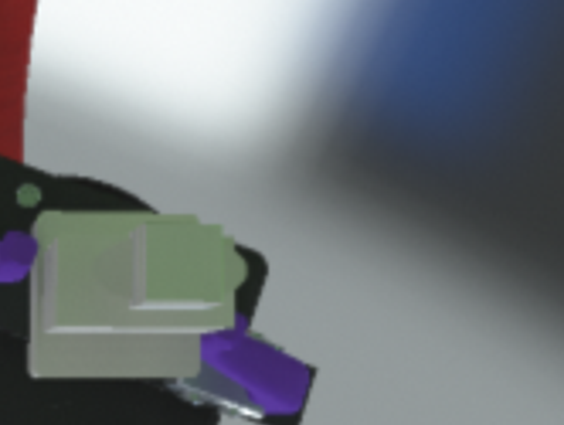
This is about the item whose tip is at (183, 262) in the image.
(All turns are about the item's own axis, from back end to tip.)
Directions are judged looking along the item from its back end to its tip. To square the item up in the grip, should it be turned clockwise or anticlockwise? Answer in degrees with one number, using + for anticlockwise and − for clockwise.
19
